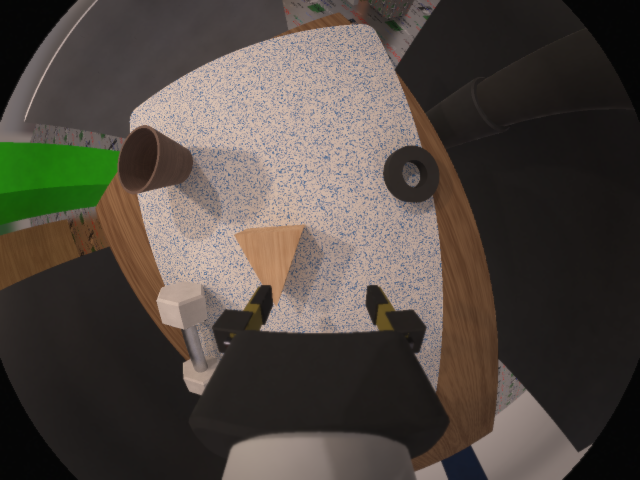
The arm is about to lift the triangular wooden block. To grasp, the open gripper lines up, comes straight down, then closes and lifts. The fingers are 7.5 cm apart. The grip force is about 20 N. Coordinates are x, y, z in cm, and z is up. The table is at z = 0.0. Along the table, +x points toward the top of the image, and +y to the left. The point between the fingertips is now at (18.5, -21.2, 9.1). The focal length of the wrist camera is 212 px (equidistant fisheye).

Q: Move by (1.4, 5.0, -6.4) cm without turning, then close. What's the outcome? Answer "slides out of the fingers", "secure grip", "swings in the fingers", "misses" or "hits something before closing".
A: secure grip

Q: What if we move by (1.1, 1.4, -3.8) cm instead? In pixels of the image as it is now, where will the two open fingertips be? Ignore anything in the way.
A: (265, 267) and (343, 267)

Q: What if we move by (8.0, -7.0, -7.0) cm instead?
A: (350, 194) and (416, 197)

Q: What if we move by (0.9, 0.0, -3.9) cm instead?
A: (280, 268) and (358, 268)

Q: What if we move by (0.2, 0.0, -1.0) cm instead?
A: (274, 288) and (363, 288)

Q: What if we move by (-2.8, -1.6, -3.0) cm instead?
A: (297, 307) and (373, 306)

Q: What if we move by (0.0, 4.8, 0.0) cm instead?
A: (219, 292) and (306, 296)

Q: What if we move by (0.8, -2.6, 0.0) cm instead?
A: (304, 286) and (397, 284)

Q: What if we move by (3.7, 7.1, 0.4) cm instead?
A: (187, 250) and (272, 252)
